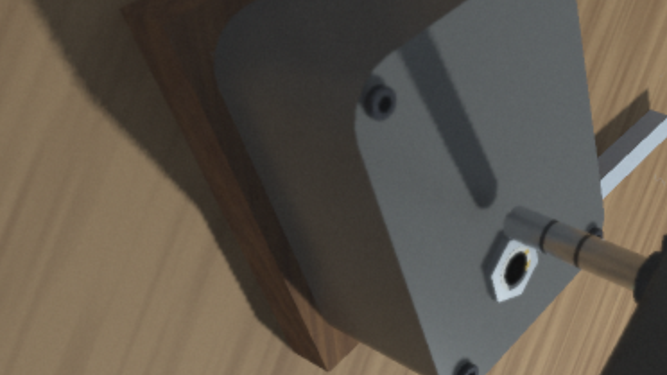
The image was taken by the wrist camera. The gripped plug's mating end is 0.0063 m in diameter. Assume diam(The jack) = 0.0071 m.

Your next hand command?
Move the gripped plug 8 mm down in the image and 11 mm away from the camera. Then push it straight in.
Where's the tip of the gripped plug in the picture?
(511, 220)
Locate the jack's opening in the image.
(515, 268)
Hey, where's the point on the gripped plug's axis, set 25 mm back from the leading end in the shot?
(624, 267)
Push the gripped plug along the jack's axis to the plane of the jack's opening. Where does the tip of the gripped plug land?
(504, 217)
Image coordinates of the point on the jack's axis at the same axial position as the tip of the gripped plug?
(522, 271)
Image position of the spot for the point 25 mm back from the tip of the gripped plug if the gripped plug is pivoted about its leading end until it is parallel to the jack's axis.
(624, 267)
